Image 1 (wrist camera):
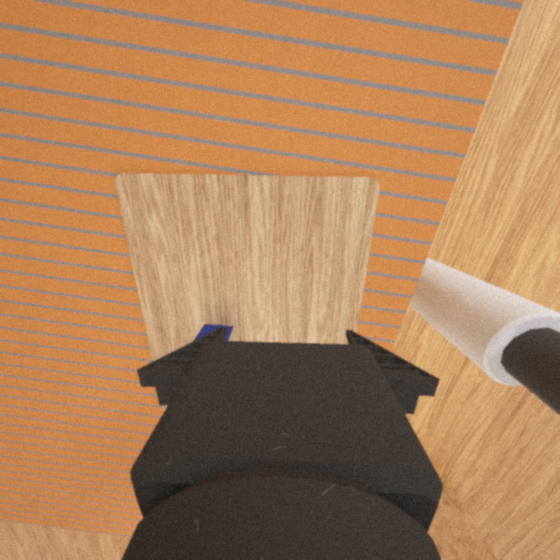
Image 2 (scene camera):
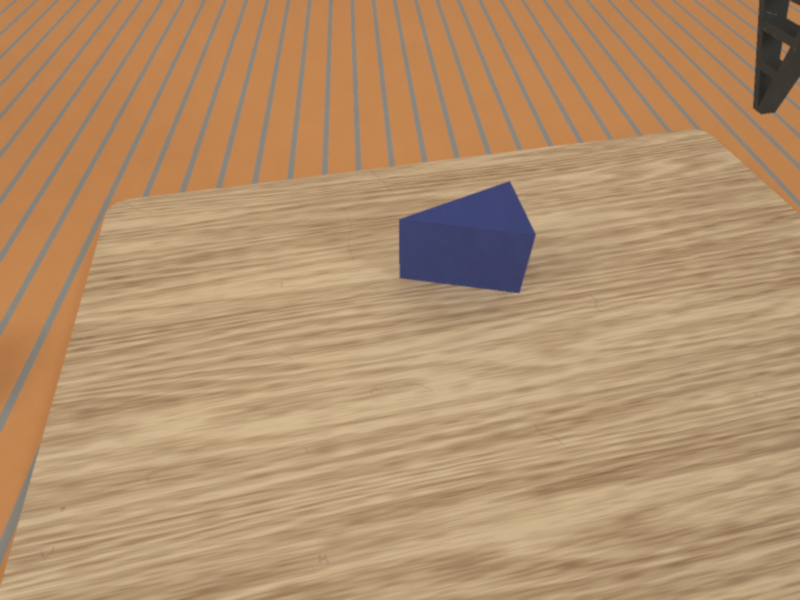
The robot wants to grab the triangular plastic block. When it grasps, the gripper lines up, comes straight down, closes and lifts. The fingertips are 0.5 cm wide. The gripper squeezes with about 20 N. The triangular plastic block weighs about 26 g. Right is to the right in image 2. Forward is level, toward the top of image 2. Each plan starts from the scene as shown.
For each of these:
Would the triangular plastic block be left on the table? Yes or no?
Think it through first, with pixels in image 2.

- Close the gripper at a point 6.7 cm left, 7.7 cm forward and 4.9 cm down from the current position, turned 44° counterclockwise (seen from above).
Open fingertips: (430, 147) and (608, 212)
Their height above the table: 3.7 cm
Way in: clear.
Between the pads: nothing. They close 0.3 cm short of it.
Answer: Yes

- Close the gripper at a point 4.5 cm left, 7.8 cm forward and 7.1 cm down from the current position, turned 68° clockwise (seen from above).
Open fingertips: (484, 252) and (612, 184)
Their height above the table: 1.6 cm
Way in: a finger hits the triangular plastic block at (487, 225).
Answer: Yes

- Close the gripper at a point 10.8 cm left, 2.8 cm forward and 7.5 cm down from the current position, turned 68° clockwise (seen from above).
Open fingertips: (322, 358) and (490, 266)
Their height above the table: 1.2 cm
Way in: a finger hits the triangular plastic block at (501, 220).
Answer: Yes

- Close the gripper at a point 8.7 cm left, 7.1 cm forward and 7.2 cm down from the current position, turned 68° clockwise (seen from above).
Open fingertips: (385, 266) and (527, 195)
Their height above the table: 1.5 cm
Way in: clear.
The fingers overlap it by 1.9 cm from their tips.
Width at the pads: 2.8 cm
Once gripped, the pads press on it about 20° from head-on.
Weight: about 26 g
Center of mass: (476, 242), 1.9 cm horizontally from the middle of where it's gripped
The pads can hold that.
Answer: No

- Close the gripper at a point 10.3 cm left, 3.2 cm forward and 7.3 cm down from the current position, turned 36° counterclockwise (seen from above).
Open fingertips: (354, 250) and (512, 355)
Their height above the table: 1.4 cm
Way in: clear.
Between the pads: nothing. They close 0.8 cm to the side of it.
Answer: Yes
